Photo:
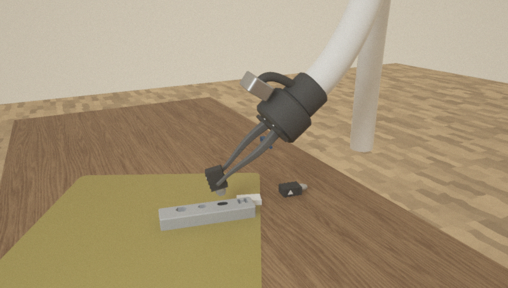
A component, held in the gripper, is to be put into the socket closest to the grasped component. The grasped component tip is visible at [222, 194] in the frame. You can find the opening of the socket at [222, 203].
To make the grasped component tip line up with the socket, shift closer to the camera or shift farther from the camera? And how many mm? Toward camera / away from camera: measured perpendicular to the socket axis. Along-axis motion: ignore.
Can't tell exactly from this view: probably between 9.0 mm closer and 6.0 mm farther. A closer look or another angle would help.
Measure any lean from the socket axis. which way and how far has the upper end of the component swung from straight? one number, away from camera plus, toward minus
-6.4°
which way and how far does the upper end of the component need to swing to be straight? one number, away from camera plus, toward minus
+6.4°
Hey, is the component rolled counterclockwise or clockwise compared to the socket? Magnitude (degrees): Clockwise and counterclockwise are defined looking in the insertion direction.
Hard to tell from this view: probably between 39.0° clockwise and 5.0° counterclockwise. I'd look again from closer, or from another side.
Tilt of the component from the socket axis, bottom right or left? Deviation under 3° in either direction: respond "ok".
right
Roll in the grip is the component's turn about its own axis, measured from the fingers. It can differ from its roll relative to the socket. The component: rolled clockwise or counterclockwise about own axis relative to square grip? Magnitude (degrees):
Unclear from this view: probably between 45.0° clockwise and 2.0° clockwise. A closer look or another angle would help.
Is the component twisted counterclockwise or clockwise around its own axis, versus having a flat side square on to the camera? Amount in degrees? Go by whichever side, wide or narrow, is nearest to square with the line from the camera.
Can't tell exactly from this view: somewhere between 14.0° clockwise and 29.0° counterclockwise. I'd look again from closer, or from another side.
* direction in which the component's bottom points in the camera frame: [0.27, 0.86, 0.43]
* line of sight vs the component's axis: 59.4°
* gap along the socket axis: 15.8 mm
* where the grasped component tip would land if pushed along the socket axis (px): [222, 203]
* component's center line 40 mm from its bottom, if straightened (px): [220, 170]
